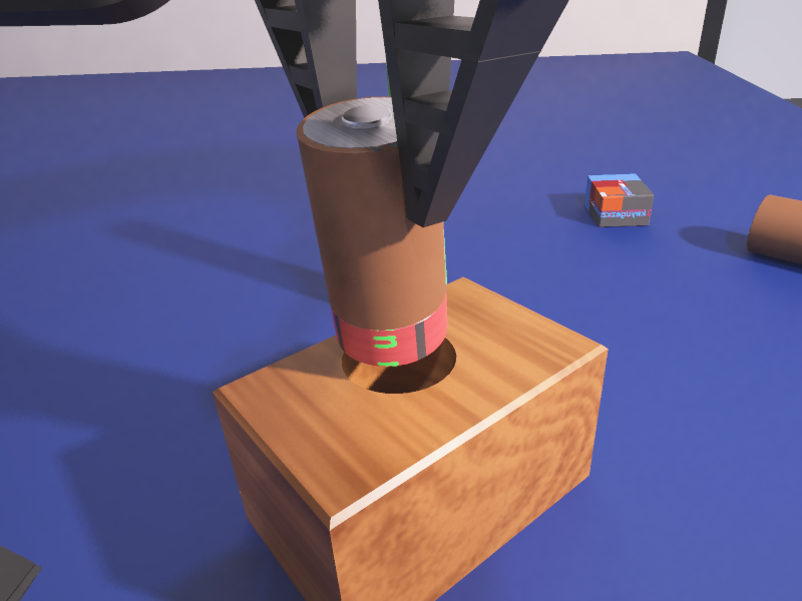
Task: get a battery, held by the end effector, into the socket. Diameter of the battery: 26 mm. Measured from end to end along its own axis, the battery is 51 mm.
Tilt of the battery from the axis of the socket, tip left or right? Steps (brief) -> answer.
Tip at (391, 328)
50 mm back along its center line: (367, 120)
If it were straight, that would be at (375, 108)
The difference has a component of 8.9 px left
At about 5.38 px/mm, that's 8.9 / 5.38 = 1.7 mm
Its tail end leans asin(1.7 / 50) = 2° that way, so its tip points right
Answer: Right
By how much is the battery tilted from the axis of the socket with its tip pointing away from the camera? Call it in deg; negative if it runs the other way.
8
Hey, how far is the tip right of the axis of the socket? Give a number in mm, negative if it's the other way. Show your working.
Tip at (391, 328), socket at (398, 356)
Gap along the axis ≈ 7.5 mm
Pushed straight in, it lands at (393, 354)
Its miss has a component of 4.9 px left
Scale that way ≈ 4.19 px/mm
Offset = 4.9 / 4.19 = 1.2 mm
Answer: -1.2
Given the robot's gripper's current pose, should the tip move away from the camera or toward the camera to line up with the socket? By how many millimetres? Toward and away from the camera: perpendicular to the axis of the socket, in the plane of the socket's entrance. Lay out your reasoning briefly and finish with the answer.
Tip at (391, 328), socket at (398, 356)
Gap along the axis ≈ 7.5 mm
Pushed straight in, it lands at (393, 354)
Its miss has a component of 2.7 px away from the camera
Scale that way ≈ 2.45 px/mm
Offset = 2.7 / 2.45 = 1.1 mm
Answer: Toward, 1.1 mm
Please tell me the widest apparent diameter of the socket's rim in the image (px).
115 px
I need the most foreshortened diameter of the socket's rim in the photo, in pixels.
67 px
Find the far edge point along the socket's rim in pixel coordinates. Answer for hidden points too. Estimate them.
(396, 326)
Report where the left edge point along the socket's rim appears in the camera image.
(341, 361)
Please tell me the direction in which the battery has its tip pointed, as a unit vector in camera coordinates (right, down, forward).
[0.08, 0.78, 0.62]
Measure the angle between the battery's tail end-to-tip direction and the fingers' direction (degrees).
8 deg
